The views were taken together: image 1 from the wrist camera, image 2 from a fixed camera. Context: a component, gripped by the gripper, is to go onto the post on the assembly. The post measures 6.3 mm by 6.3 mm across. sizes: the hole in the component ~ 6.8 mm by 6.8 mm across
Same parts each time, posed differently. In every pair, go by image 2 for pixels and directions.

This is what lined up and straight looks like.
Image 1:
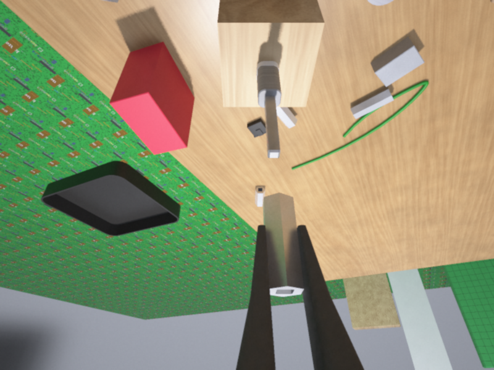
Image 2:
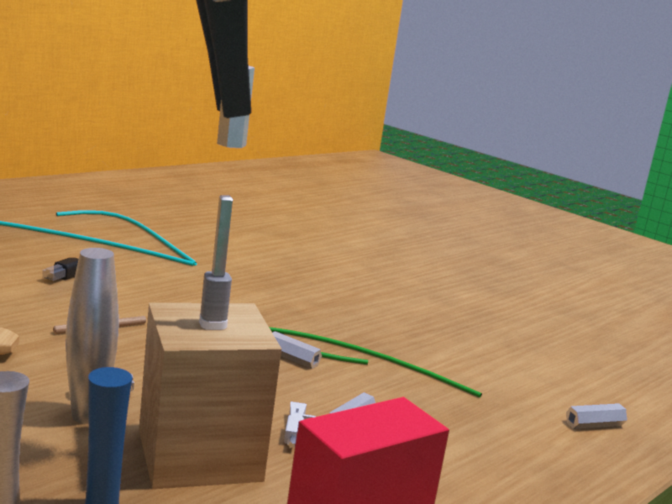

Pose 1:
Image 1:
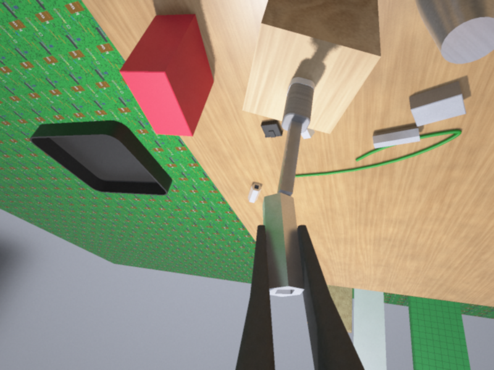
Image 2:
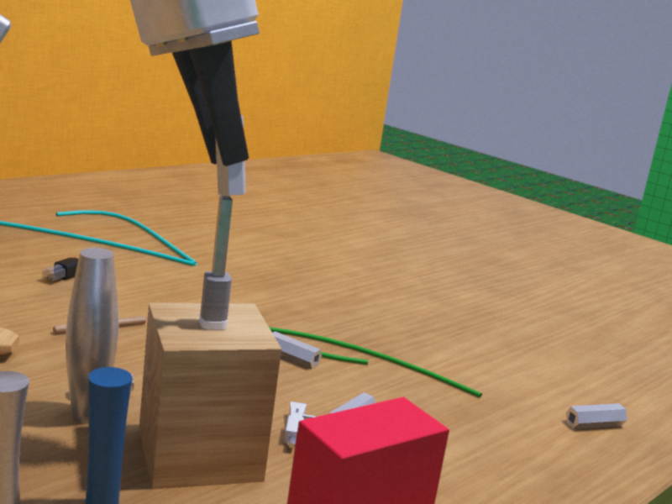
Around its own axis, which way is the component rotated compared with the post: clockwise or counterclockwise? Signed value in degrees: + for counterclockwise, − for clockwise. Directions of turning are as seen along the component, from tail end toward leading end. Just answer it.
+6
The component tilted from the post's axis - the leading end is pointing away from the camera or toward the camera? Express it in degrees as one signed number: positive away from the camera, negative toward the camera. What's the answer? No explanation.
-9
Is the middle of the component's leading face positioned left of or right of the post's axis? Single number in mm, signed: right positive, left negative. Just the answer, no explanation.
+3
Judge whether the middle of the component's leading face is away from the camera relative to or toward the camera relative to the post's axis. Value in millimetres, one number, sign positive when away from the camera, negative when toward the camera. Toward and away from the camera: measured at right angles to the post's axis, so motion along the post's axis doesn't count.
-2
